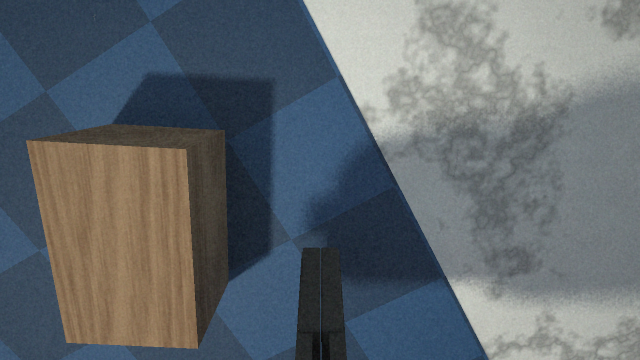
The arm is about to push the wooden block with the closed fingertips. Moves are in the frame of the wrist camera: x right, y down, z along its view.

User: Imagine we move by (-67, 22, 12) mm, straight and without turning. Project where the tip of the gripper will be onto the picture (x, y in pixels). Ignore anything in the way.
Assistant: (161, 312)

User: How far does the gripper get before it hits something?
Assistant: About 37 mm

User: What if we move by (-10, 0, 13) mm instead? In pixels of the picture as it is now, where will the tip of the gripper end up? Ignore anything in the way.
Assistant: (296, 259)
